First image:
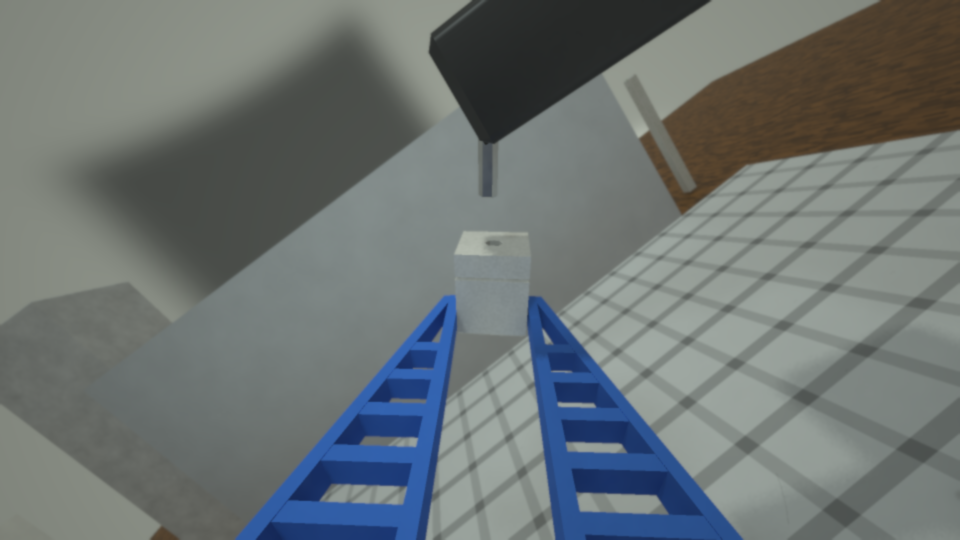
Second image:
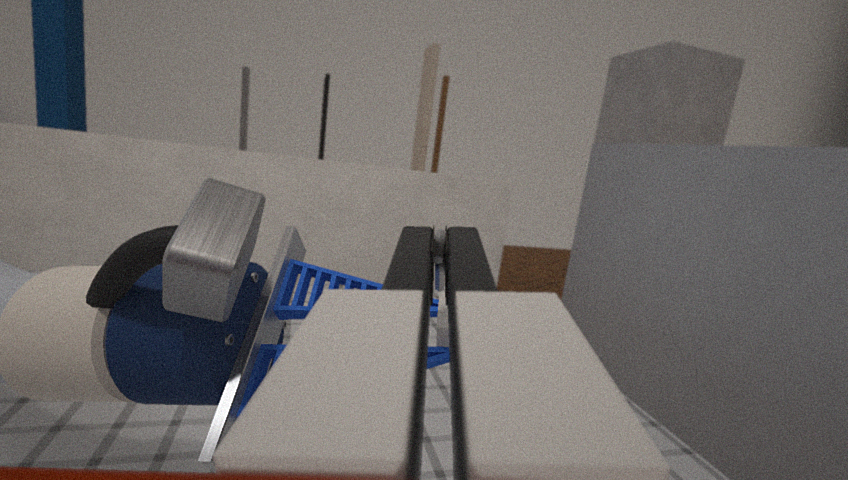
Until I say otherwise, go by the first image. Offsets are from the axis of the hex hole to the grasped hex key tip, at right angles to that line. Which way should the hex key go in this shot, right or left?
It should go right.

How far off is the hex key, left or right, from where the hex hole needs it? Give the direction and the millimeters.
1.6 mm left

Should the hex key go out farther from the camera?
Yes
